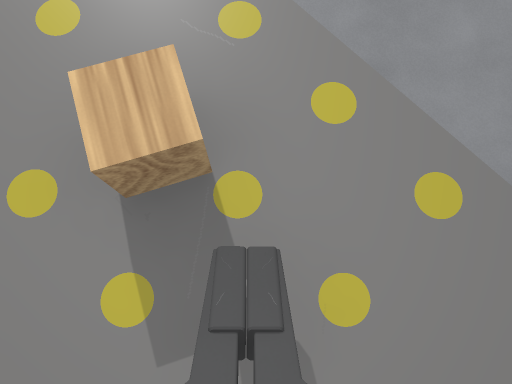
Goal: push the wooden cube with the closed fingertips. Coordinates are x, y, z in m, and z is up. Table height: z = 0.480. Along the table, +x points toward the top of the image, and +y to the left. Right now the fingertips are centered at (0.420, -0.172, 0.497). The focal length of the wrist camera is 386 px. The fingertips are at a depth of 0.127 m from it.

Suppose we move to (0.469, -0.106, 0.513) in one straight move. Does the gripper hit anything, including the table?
Yes.
